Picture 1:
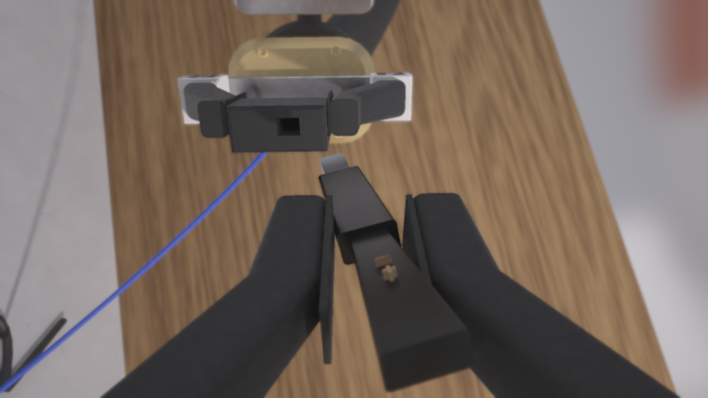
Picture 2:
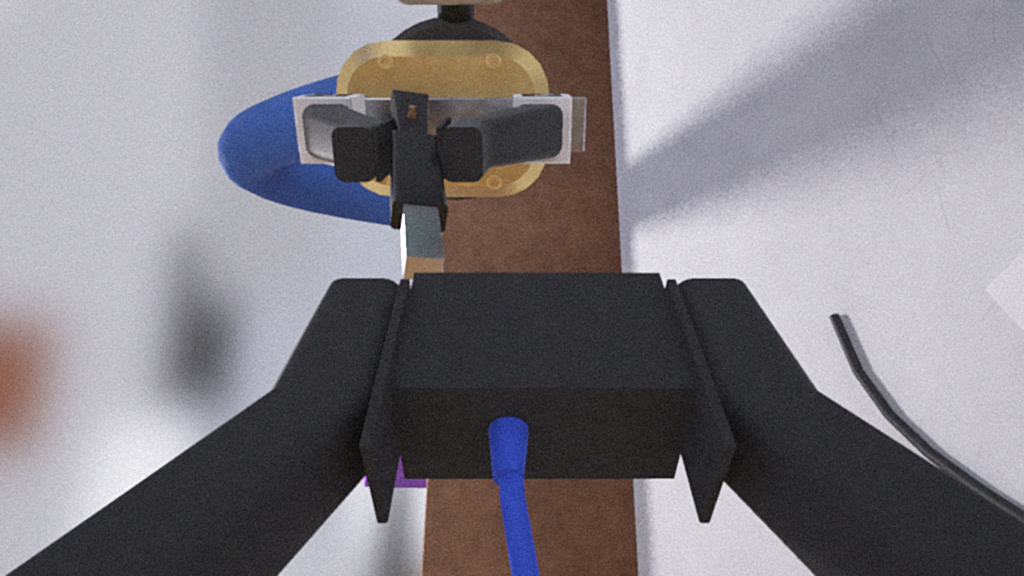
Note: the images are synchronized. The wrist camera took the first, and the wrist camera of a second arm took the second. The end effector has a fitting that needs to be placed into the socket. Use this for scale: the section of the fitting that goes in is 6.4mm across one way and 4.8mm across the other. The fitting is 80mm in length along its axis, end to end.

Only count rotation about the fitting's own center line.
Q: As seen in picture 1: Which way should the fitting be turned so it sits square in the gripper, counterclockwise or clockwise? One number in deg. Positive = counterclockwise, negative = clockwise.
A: -11.2

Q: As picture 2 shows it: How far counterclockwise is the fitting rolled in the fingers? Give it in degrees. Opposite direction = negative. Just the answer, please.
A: -11.2

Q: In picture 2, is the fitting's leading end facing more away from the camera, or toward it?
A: toward

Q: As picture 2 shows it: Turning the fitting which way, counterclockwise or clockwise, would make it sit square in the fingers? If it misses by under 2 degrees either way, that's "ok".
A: counterclockwise
